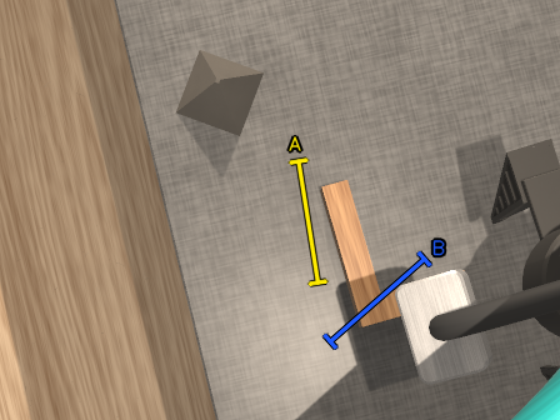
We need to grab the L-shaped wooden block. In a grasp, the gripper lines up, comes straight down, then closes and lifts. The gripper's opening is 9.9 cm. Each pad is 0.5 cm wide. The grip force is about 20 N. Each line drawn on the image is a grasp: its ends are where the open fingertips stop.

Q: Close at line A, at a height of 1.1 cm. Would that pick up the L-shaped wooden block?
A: No
